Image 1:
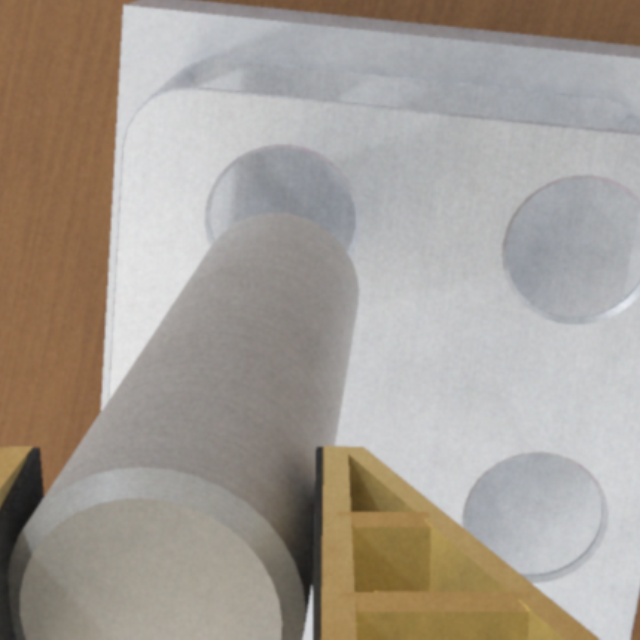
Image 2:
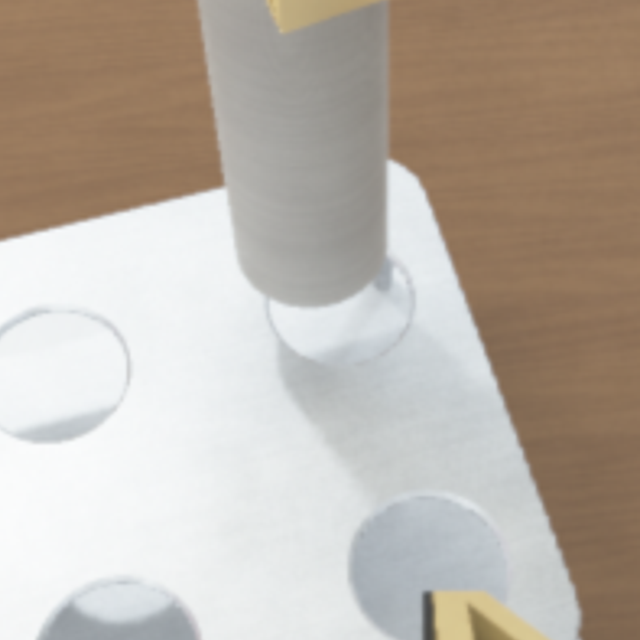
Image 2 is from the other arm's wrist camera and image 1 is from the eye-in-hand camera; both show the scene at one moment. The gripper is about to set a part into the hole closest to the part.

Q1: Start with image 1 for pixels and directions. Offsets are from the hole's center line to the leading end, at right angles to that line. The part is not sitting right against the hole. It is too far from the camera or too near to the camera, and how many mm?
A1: Too far from the camera, by 6.0 mm.
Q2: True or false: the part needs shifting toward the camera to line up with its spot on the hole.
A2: True
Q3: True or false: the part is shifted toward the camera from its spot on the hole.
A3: False
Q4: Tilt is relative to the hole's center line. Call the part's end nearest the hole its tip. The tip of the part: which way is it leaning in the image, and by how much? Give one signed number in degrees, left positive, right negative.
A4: -4.3°
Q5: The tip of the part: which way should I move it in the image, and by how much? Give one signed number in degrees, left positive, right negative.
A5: 4.3°
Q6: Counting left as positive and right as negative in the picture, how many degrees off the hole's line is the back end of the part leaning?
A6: 4.3°
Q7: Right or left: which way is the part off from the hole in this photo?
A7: It's off to the right.
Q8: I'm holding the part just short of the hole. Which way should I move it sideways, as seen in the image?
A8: Left.
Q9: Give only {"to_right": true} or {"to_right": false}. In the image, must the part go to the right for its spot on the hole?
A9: {"to_right": false}
